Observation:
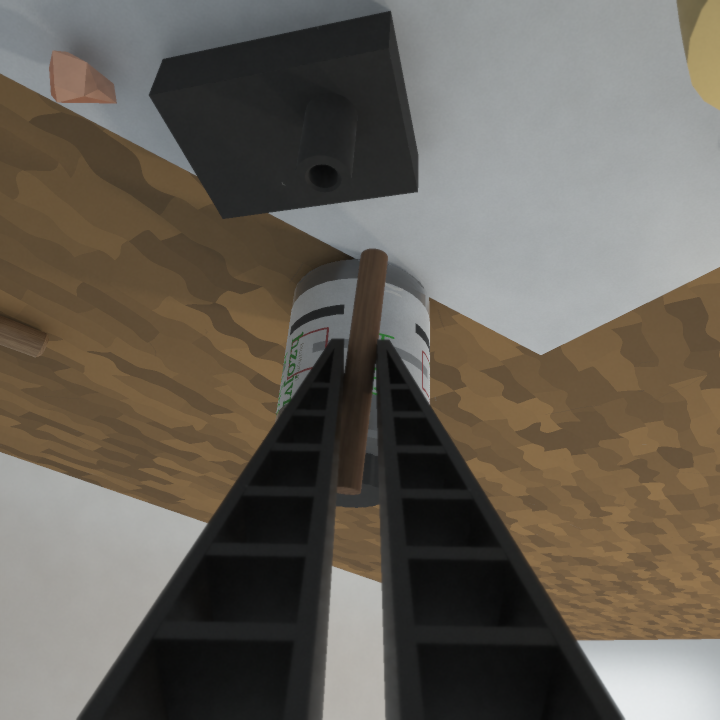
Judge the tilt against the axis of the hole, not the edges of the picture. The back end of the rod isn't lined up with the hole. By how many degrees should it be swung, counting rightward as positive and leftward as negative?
+3°
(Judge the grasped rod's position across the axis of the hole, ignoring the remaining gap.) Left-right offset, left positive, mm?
-15.4 mm
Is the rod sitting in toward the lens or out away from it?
out
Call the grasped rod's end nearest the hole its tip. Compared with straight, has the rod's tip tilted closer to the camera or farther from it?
Closer to the camera.
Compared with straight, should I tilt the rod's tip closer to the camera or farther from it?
Farther from the camera.
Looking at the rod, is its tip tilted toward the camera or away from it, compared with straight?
toward
